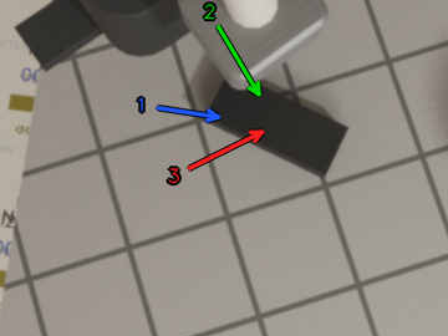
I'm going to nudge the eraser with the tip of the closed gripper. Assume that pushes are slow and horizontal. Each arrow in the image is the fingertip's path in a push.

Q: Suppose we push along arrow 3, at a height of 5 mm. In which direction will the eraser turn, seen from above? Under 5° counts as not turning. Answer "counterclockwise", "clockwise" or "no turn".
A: clockwise
